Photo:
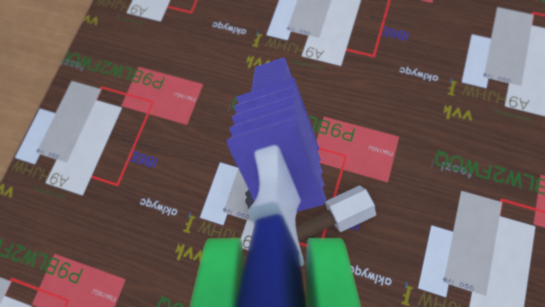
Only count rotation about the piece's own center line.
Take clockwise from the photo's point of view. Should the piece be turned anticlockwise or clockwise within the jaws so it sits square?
clockwise
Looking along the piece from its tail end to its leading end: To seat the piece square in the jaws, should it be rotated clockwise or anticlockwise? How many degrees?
clockwise, 19.4 deg
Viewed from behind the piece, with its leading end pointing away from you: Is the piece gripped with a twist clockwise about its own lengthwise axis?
no
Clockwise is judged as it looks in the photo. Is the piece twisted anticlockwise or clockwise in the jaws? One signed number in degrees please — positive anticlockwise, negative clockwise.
19.4
